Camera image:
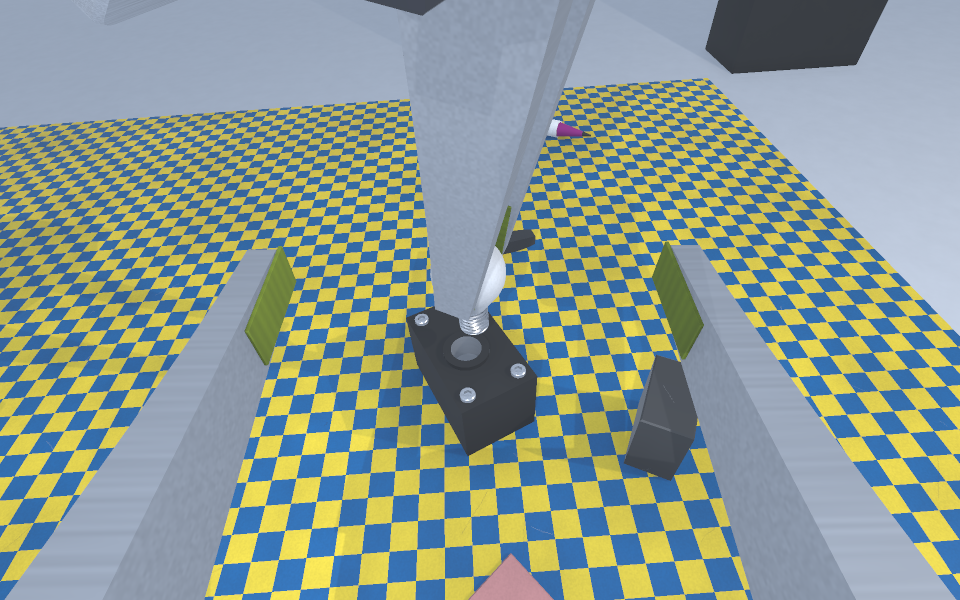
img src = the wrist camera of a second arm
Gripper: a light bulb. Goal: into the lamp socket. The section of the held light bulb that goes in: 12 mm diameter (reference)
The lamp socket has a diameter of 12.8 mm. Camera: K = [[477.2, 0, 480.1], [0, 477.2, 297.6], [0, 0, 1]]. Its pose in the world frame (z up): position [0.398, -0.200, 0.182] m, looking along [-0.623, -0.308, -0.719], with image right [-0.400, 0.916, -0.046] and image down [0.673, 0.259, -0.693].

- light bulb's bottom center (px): [474, 324]
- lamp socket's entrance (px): [466, 348]
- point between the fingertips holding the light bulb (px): [473, 277]
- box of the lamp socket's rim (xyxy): [450, 336, 481, 360]
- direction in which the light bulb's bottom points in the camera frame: [0.07, 0.71, 0.70]
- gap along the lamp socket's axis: 12.4 mm
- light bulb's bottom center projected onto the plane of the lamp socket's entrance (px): [476, 344]

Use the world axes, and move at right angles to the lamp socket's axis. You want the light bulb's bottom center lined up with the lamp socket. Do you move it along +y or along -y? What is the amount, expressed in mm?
-y, 2.9 mm

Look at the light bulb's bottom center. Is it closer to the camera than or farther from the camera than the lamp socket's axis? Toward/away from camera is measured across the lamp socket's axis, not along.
farther

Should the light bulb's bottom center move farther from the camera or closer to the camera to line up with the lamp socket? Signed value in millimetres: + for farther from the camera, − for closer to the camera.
-1.7

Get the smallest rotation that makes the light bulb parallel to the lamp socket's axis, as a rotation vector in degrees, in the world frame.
[-2, 1, 0]

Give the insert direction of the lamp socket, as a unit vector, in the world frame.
[0.00, 0.00, -1.00]

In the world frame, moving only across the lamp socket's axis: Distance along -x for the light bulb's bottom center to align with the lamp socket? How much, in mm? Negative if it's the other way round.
-3.5

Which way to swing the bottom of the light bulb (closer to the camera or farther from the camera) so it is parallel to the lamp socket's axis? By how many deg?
farther, 2 deg

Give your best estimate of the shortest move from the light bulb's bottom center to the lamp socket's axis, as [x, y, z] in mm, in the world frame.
[3.5, -2.9, 0.0]
